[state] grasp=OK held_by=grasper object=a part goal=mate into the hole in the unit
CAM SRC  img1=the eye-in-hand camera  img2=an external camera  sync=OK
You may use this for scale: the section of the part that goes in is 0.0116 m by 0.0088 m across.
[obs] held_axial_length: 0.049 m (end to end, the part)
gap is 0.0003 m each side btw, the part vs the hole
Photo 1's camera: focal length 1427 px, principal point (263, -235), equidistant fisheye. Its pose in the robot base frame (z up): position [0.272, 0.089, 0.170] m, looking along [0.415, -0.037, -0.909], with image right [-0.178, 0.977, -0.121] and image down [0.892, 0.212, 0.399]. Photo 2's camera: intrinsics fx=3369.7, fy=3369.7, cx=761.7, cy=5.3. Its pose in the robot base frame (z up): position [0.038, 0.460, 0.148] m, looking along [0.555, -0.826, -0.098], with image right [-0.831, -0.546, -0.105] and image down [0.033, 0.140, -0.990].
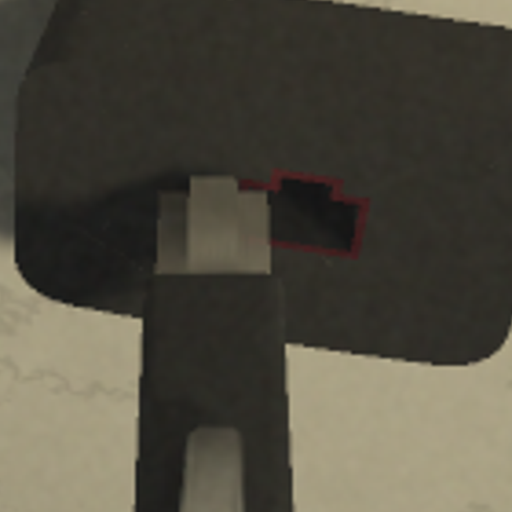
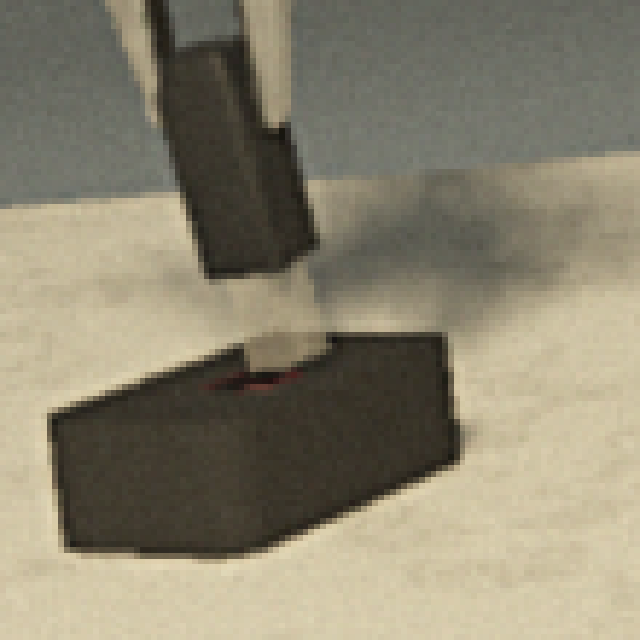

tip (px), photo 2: (289, 357)
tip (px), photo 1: (213, 211)
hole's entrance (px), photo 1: (300, 219)
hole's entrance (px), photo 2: (250, 379)
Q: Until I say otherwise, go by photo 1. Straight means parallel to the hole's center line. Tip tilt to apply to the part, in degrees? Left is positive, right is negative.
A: -9°
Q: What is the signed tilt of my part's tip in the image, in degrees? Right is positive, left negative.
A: -9°
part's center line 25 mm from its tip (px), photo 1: (214, 392)
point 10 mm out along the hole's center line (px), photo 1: (290, 282)
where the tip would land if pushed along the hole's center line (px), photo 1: (215, 204)
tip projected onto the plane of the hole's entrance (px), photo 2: (290, 364)
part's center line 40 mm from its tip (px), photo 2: (219, 104)
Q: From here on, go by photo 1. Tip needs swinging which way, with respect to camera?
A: Away from the camera.
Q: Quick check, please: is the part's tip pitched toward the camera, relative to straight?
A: Yes
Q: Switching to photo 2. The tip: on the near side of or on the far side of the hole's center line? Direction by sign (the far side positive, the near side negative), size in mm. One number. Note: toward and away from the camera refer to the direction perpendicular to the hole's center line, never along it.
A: 7.2
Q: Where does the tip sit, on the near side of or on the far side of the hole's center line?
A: far side
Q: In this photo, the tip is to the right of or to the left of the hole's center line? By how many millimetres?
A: right, 6.1 mm
